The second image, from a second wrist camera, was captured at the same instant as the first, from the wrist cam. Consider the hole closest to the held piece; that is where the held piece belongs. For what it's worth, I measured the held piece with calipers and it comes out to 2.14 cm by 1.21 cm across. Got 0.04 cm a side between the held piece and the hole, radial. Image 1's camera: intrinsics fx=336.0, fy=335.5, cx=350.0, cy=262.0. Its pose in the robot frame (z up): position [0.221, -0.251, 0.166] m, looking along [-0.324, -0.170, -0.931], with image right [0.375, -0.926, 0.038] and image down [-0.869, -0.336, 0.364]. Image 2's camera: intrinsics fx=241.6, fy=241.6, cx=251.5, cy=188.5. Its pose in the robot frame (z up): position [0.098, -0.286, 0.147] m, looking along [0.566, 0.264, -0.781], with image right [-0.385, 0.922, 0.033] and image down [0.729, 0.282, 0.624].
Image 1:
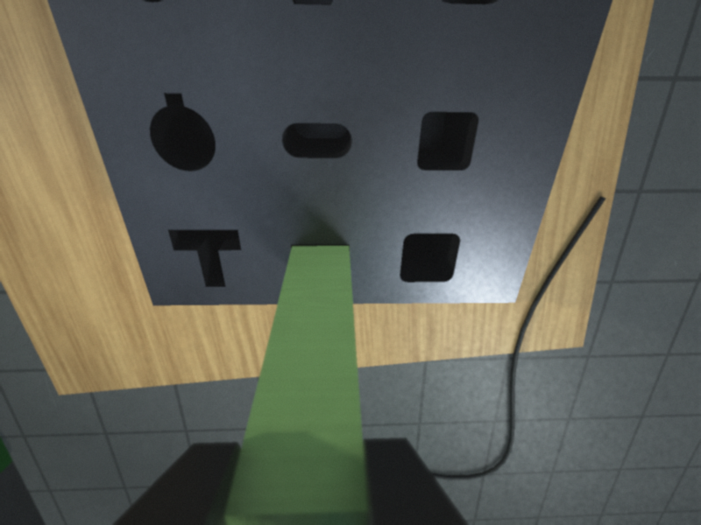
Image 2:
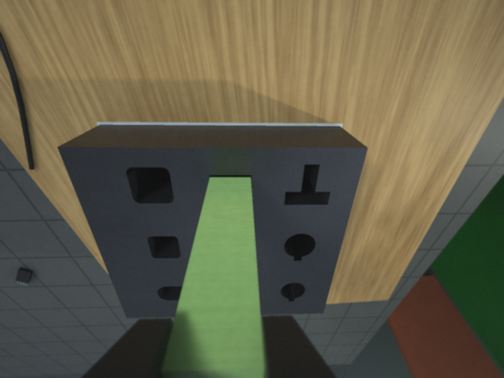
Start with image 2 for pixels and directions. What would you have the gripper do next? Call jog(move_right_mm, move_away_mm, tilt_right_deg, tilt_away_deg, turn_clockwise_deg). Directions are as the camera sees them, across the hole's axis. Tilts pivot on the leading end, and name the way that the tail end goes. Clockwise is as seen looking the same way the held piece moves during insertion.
jog(0.1, -0.3, 0, 0, 0)
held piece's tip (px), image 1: (321, 259)
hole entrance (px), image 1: (320, 259)
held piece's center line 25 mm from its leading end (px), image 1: (318, 298)
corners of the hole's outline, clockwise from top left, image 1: (290, 244), (349, 244), (349, 273), (293, 273)
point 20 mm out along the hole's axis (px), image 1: (318, 288)
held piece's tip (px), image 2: (230, 187)
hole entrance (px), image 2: (231, 185)
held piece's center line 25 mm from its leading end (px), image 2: (228, 214)
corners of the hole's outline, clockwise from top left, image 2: (209, 175), (251, 175), (251, 195), (211, 196)
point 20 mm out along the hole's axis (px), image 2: (229, 206)
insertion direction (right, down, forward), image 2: [-0.04, -0.50, 0.87]
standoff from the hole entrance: 1.1 mm
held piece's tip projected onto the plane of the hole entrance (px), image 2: (230, 186)
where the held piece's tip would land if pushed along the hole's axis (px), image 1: (321, 258)
